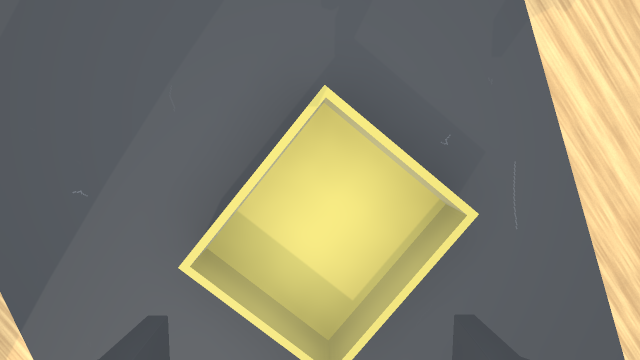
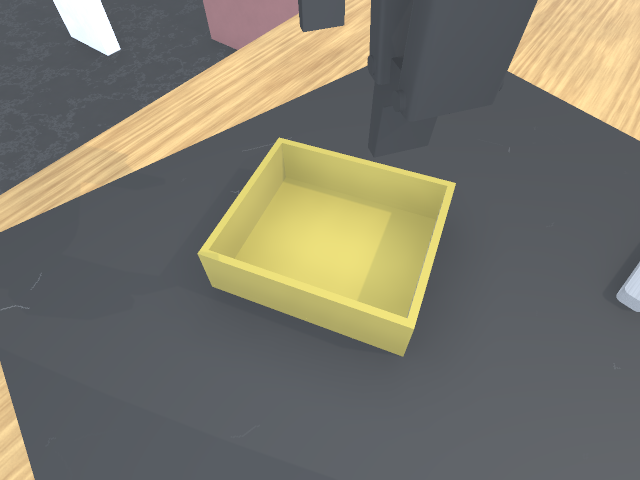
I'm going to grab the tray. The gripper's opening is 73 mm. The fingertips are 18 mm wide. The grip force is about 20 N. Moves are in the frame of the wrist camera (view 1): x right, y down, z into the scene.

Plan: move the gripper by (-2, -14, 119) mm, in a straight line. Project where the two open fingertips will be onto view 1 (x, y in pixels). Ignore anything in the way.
(248, 230) and (376, 230)

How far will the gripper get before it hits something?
About 102 mm

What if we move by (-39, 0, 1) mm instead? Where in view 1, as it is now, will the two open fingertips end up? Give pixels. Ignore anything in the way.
(19, 346) and (301, 345)

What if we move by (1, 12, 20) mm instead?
(197, 359) and (433, 358)

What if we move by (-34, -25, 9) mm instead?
(59, 245) and (321, 245)

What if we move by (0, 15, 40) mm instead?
(212, 341) and (414, 340)

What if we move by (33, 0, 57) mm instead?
(305, 286) and (484, 286)

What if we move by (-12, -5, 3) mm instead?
(130, 324) and (404, 323)

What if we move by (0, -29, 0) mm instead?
(169, 234) and (452, 234)

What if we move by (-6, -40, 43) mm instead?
(199, 189) and (397, 190)
